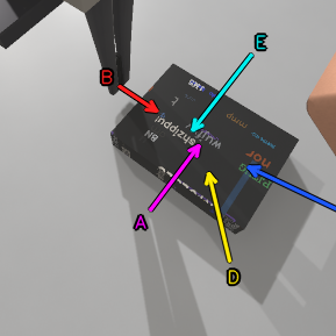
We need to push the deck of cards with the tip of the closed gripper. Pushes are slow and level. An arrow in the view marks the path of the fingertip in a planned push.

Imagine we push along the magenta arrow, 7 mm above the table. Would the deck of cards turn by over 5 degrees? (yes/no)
no

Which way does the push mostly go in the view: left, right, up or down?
up

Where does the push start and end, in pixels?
From (150, 209) to (198, 145)
